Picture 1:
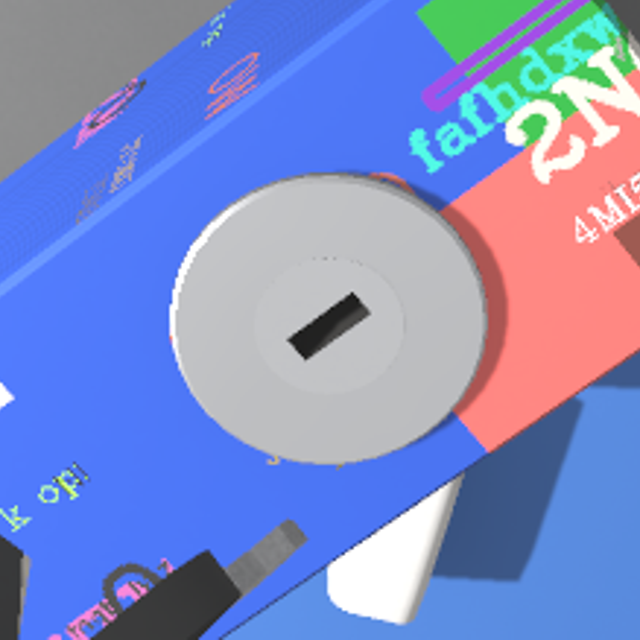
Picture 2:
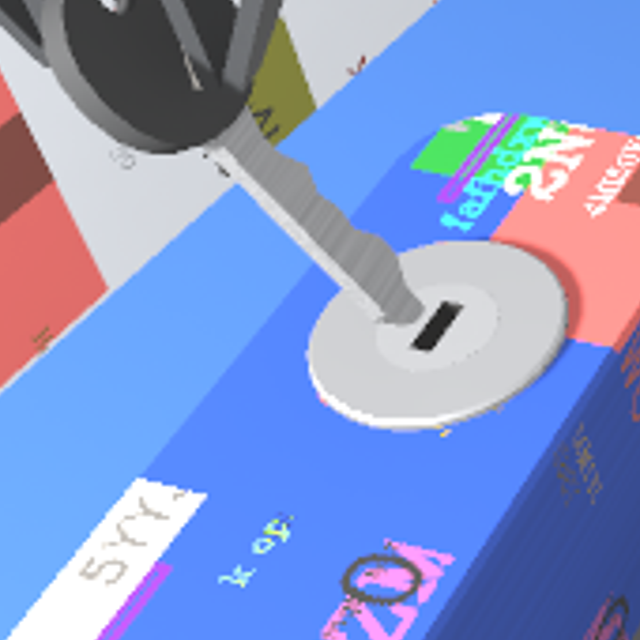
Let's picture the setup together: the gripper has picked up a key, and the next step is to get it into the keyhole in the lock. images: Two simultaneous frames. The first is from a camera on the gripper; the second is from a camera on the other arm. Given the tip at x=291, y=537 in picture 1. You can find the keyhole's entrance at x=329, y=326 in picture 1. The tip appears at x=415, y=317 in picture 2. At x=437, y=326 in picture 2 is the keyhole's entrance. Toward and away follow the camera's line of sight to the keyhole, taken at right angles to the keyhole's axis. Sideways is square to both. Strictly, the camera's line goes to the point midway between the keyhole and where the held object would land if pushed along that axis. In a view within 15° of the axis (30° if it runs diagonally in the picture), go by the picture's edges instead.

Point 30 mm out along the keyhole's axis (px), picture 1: x=347, y=573
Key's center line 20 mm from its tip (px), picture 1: x=190, y=616
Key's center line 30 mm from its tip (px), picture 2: x=189, y=83
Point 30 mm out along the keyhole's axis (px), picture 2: x=357, y=102
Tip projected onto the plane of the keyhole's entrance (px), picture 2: x=446, y=403
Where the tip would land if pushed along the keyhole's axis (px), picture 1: x=290, y=442
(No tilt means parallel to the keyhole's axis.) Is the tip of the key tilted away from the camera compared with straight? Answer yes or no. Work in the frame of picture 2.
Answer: no
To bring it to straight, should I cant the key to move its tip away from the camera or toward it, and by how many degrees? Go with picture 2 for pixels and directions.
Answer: Tip away from the camera, 20°
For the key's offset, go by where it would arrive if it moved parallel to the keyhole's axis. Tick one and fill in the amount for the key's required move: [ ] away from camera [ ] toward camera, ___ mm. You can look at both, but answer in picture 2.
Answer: Away from camera, 10.9 mm
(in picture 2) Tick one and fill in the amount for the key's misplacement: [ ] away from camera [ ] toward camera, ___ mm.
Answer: Toward camera, 10.9 mm
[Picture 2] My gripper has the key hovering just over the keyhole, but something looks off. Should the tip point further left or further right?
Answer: Further left.
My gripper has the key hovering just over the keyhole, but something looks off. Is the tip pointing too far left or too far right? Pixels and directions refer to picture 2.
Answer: Too far right.
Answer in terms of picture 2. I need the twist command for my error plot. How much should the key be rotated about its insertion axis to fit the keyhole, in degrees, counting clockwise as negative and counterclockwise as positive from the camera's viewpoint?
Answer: -8°
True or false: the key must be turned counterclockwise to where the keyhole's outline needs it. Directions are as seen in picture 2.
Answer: False
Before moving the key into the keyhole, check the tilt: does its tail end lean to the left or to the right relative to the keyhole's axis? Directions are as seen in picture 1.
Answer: Left
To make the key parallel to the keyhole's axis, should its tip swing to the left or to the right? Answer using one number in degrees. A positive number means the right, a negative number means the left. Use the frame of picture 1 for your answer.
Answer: -18
